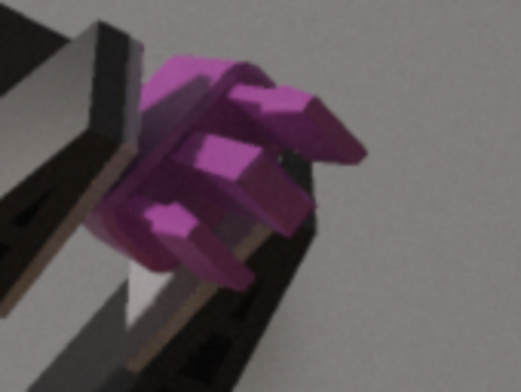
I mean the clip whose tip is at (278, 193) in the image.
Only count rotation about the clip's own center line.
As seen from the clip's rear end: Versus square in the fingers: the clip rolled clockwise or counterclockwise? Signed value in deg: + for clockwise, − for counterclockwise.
-20
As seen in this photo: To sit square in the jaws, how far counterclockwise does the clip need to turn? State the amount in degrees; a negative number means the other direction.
20
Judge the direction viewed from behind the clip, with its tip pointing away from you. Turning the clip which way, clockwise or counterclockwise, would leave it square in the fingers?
Clockwise
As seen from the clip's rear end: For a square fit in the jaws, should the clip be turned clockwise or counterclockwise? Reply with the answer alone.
Clockwise
